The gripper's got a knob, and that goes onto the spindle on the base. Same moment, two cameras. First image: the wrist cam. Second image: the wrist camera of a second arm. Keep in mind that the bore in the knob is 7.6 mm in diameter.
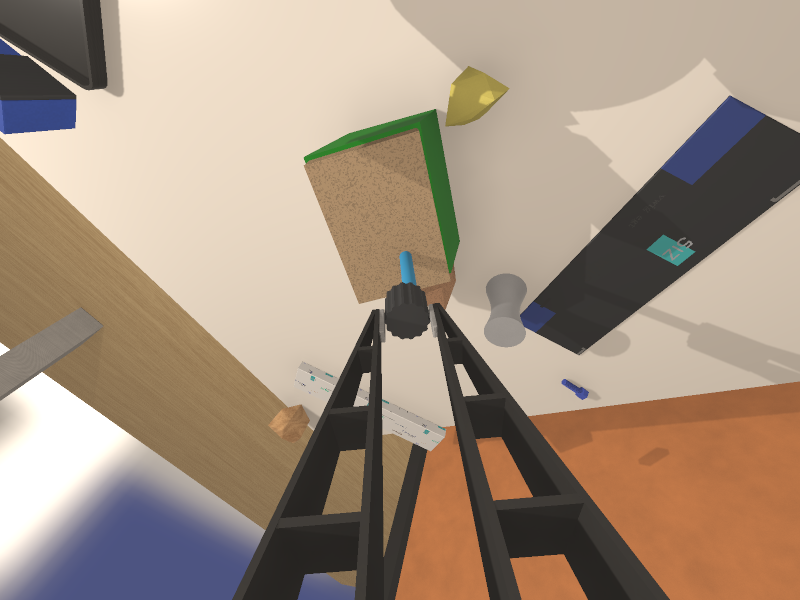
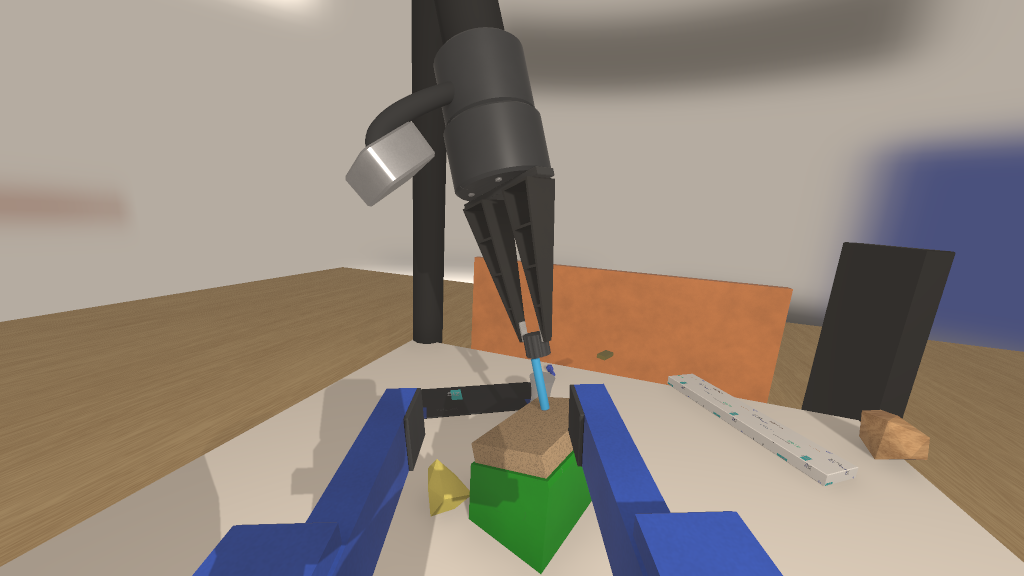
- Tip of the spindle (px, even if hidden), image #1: (410, 293)
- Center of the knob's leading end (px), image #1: (405, 299)
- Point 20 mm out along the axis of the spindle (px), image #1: (413, 317)
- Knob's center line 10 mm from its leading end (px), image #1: (406, 311)
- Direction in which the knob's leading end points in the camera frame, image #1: [-0.01, -0.53, 0.85]
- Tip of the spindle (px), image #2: (535, 358)
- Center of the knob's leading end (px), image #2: (538, 355)
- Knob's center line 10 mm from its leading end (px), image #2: (536, 343)
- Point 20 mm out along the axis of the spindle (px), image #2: (530, 334)
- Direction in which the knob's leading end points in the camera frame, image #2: [0.19, 0.98, 0.02]
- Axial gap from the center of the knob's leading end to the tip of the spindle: 2.0 mm
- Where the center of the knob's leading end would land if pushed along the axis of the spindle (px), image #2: (539, 357)
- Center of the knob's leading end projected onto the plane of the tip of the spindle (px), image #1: (405, 297)
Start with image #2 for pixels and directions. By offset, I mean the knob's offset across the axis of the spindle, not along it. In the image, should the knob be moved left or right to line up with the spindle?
Left
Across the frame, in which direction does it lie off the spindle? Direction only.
right
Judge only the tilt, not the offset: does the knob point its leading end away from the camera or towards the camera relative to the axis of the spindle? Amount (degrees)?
1° away
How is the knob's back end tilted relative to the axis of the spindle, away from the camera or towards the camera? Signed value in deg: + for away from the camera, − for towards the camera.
-1
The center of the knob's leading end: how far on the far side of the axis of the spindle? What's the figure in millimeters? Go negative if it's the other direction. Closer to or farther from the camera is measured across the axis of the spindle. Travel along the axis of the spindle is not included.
-0.4
